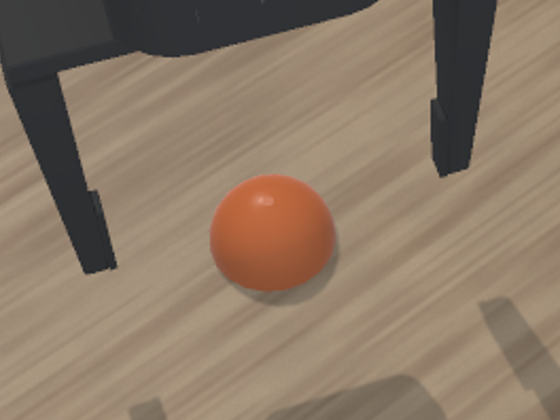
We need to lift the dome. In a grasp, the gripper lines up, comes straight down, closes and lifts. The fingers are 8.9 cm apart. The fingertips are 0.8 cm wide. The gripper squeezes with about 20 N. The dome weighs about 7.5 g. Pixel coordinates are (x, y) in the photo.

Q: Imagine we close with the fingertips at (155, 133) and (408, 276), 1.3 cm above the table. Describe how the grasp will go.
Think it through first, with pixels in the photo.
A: Way in: clear.
The fingers overlap it by 0.5 cm from their tips.
They meet a corner or a slope.
That's too steep for friction to hold.
Answer: It slips out of the fingers as they lift.
